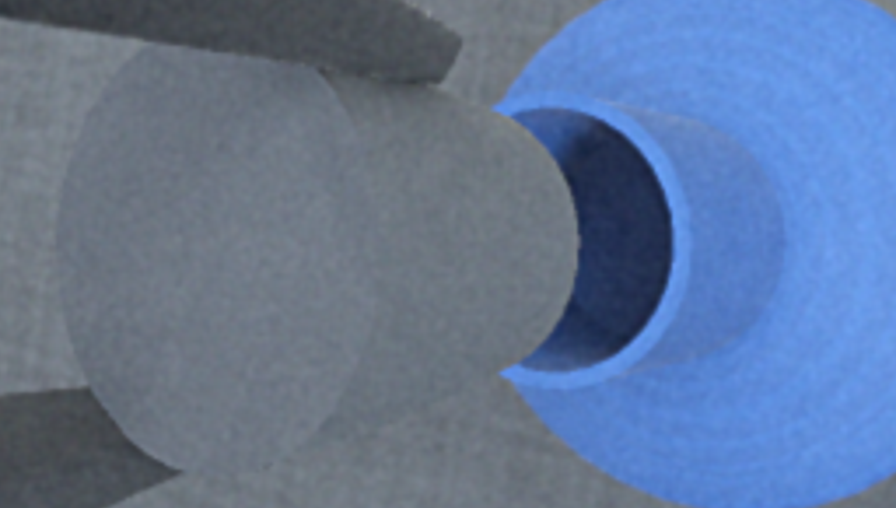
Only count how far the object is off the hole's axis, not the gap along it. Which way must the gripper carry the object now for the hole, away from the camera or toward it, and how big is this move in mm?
Away from the camera, 3.3 mm.
